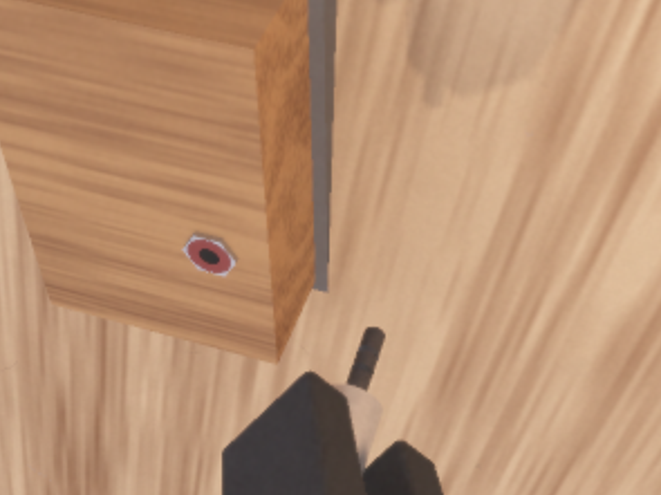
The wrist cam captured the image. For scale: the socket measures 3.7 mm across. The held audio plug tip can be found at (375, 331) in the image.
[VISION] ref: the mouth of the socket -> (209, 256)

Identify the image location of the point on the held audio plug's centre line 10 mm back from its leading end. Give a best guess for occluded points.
(358, 382)
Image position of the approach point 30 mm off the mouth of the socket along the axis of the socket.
(131, 398)
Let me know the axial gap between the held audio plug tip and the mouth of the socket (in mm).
6 mm
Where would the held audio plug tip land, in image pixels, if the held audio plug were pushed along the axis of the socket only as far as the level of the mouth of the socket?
(387, 302)
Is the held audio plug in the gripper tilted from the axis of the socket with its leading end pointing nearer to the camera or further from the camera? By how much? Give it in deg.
Nearer, 1°
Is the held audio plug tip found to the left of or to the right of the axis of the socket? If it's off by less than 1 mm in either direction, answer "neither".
Right
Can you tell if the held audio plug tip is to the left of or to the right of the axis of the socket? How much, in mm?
Right, 29 mm
